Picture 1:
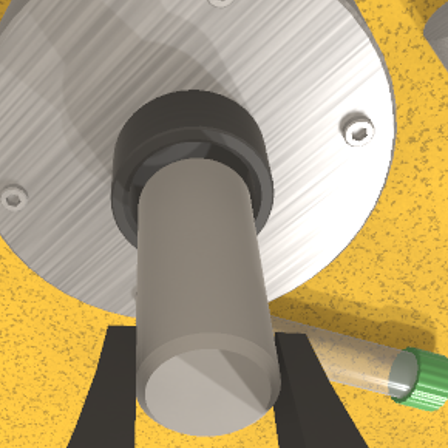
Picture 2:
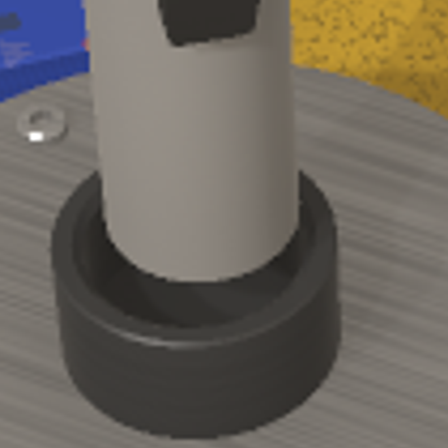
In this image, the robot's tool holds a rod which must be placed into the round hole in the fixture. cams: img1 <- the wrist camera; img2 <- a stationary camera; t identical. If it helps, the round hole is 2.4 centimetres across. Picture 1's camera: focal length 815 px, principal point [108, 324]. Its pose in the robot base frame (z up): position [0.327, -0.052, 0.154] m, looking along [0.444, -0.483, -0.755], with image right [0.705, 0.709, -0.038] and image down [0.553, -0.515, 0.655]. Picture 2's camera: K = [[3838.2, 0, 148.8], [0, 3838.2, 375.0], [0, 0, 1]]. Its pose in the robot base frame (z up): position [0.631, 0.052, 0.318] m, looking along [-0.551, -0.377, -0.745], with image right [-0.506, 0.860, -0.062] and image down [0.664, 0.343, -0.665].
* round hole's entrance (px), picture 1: [191, 201]
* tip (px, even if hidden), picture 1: [194, 203]
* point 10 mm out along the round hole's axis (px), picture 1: [194, 231]
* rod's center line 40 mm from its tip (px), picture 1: [204, 349]
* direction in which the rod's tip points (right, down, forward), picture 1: [0.04, -0.65, 0.75]
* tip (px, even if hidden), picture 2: [203, 221]
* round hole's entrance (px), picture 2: [193, 238]
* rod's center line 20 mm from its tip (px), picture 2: [193, 85]
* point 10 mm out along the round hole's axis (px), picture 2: [188, 172]
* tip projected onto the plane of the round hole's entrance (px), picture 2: [204, 237]
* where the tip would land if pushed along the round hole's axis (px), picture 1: [193, 196]
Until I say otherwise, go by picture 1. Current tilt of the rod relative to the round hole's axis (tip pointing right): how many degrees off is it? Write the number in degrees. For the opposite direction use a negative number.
0
